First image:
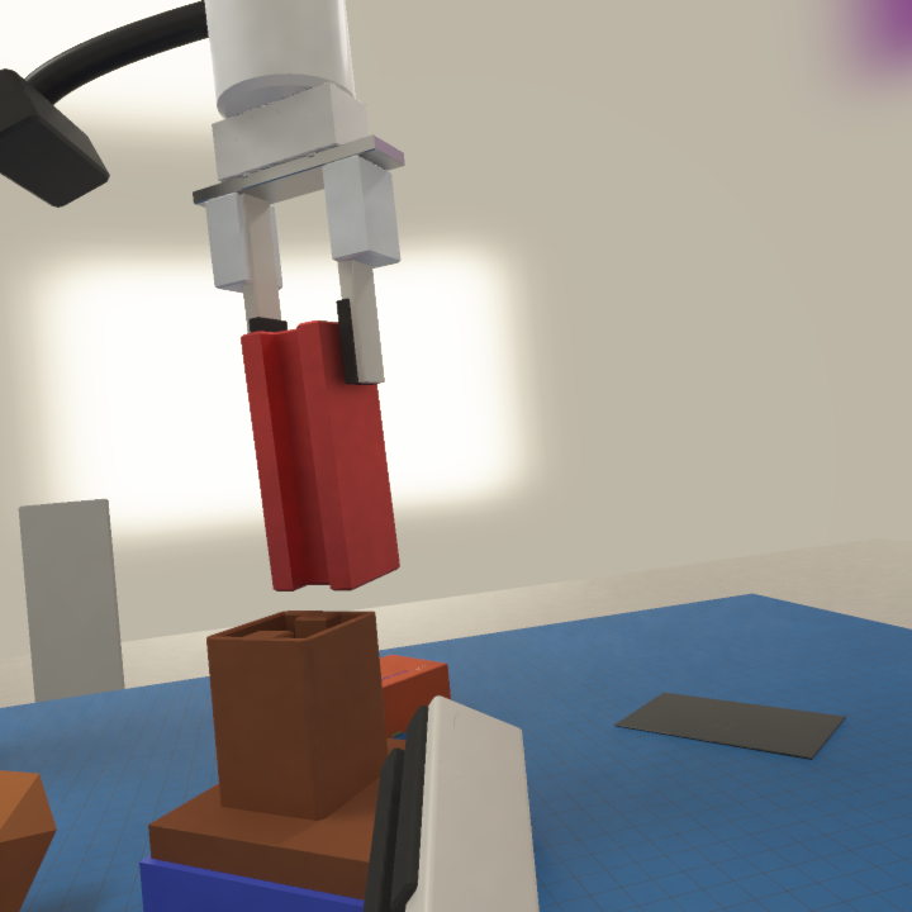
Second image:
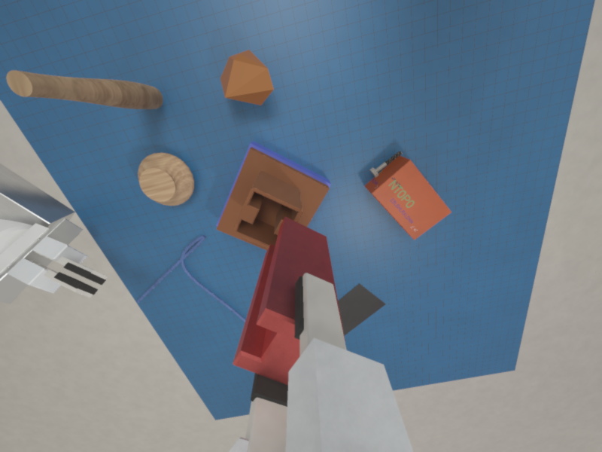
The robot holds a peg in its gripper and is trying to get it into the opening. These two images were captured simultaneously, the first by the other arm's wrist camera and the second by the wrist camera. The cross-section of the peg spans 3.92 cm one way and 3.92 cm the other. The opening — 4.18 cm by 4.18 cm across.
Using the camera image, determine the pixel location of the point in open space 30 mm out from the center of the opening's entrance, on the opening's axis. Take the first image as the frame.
[286, 548]
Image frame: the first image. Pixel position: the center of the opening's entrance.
[293, 623]
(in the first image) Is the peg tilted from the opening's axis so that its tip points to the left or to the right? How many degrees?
2.2 deg right
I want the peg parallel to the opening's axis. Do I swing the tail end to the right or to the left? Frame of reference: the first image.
right
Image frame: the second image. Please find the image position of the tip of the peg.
[295, 244]
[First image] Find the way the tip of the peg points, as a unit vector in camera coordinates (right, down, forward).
[0.12, 0.99, 0.05]
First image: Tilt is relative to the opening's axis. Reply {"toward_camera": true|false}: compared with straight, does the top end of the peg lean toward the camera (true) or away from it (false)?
{"toward_camera": true}
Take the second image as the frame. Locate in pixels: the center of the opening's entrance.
[266, 222]
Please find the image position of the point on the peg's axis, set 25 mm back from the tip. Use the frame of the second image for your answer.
[294, 259]
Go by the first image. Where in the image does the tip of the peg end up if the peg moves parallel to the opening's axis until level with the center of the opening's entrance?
[341, 608]
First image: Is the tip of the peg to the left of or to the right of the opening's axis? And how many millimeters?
19.8 mm right
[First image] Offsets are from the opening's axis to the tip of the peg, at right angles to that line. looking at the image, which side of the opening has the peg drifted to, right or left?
right
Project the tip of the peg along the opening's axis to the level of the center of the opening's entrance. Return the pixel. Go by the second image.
[295, 237]
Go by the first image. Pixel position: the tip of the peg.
[338, 580]
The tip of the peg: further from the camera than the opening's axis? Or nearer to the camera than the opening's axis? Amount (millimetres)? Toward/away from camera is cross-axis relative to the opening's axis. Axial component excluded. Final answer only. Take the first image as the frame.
22.5 mm further
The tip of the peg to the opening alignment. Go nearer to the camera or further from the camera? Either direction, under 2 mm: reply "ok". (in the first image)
nearer
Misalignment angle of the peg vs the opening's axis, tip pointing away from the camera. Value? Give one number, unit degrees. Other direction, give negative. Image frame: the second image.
1.4
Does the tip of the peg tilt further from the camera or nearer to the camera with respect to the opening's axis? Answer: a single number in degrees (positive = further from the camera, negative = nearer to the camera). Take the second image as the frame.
1.4
